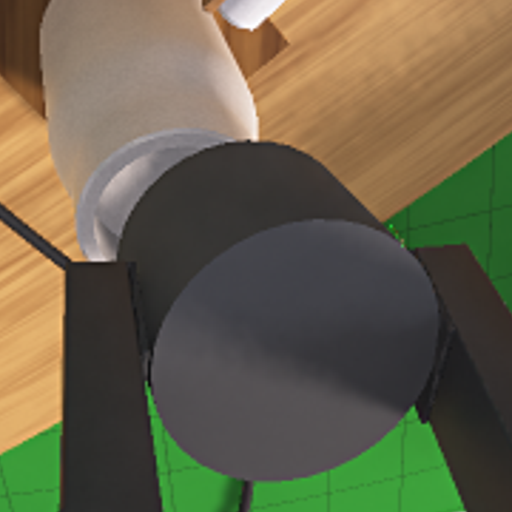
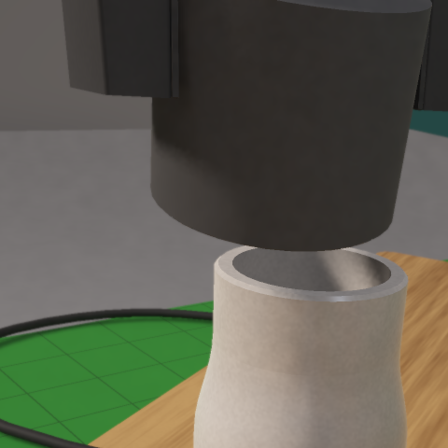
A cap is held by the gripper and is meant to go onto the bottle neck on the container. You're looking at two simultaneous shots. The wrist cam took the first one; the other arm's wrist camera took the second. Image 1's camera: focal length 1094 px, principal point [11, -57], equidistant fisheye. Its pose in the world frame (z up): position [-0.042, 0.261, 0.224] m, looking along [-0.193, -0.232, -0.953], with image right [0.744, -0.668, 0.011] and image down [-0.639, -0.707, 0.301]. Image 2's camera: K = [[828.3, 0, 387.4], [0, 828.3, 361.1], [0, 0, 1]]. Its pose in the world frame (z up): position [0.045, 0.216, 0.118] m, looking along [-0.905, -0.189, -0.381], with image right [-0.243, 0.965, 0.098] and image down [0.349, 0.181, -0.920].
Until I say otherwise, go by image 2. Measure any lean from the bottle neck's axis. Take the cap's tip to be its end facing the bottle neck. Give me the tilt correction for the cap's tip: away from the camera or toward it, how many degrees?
Toward the camera, 10°
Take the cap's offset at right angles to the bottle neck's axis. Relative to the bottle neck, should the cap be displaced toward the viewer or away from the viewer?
Away from the viewer
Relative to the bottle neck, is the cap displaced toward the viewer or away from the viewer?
Toward the viewer
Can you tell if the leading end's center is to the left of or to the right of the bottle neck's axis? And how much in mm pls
left, 6.6 mm
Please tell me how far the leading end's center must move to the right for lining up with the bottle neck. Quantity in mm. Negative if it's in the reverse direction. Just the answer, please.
6.6
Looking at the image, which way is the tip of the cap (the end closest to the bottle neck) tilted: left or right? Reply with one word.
left
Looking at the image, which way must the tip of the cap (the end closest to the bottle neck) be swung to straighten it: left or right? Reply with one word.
right
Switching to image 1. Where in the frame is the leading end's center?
[239, 257]
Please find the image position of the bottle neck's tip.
[177, 219]
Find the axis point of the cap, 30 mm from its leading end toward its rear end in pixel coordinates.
[296, 351]
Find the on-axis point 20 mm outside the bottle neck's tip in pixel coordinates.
[197, 293]
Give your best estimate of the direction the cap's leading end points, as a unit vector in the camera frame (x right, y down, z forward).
[-0.05, -0.13, 0.99]
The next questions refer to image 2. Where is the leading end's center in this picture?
[274, 198]
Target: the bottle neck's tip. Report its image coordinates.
[312, 266]
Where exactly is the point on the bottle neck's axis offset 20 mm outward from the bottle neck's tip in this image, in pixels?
[320, 143]
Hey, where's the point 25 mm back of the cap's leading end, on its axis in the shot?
[291, 31]
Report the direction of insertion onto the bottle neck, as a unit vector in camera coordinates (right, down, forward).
[-0.10, 0.92, 0.38]
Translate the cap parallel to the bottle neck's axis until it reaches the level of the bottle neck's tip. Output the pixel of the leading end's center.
[271, 270]
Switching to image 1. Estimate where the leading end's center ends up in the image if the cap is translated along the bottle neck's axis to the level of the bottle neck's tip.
[225, 217]
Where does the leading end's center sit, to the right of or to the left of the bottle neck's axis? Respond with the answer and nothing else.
right
